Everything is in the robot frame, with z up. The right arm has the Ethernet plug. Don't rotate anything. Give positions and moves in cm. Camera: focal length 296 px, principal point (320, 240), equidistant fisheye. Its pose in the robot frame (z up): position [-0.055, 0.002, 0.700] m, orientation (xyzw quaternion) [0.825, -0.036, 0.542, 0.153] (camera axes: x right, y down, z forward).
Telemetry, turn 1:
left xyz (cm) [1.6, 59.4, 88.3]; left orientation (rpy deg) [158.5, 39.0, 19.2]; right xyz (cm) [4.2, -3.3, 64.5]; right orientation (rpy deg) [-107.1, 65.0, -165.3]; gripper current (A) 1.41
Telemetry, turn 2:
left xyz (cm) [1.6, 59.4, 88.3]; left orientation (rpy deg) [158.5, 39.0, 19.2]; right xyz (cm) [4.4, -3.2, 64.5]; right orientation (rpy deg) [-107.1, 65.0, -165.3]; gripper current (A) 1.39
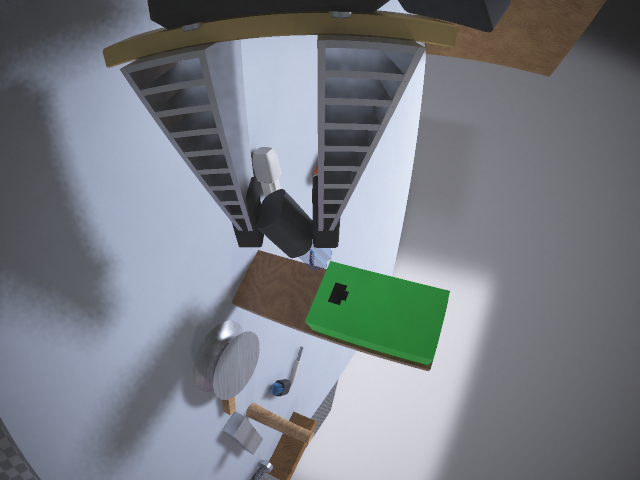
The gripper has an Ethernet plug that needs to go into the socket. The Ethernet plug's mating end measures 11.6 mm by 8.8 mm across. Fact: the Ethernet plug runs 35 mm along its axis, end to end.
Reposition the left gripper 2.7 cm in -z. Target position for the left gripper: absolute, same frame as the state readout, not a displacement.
[1.6, 59.4, 85.6]
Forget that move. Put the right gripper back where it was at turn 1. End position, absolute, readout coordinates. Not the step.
[4.2, -3.3, 64.5]
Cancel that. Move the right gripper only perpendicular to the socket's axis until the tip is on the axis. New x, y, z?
[4.4, -3.2, 64.6]
